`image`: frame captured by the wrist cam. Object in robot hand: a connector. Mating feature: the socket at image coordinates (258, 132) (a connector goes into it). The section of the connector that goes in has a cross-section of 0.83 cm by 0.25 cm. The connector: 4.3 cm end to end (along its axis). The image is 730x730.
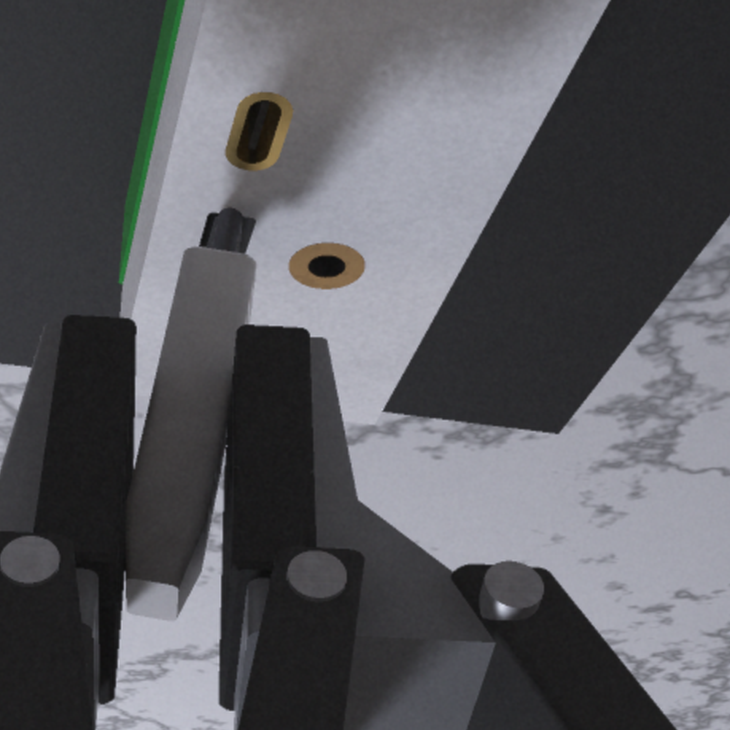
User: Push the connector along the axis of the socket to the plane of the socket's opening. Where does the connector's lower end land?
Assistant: (229, 229)
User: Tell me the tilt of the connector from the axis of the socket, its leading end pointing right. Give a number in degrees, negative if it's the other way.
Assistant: 7.7
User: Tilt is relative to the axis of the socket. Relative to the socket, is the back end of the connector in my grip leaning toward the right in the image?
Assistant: No
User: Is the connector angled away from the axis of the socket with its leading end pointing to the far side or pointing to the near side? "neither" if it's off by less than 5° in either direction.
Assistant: neither
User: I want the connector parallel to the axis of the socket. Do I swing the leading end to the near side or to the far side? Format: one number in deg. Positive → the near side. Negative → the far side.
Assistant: 0.9
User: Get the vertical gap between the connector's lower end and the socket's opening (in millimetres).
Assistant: 0.3
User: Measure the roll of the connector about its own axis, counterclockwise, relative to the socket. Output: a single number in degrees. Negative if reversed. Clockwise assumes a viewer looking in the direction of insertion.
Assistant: 7.7
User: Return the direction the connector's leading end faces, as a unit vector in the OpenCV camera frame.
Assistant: [0.17, -0.85, 0.50]
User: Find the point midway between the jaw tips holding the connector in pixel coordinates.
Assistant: (182, 399)
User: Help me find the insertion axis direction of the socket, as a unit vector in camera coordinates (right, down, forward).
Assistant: [0.04, -0.87, 0.50]
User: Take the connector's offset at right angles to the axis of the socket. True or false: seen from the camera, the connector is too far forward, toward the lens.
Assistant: False
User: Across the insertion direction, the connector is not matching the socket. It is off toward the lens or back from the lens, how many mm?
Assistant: Back from the lens, 15.0 mm.
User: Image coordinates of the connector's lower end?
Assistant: (229, 231)
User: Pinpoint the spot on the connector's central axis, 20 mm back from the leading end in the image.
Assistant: (196, 390)
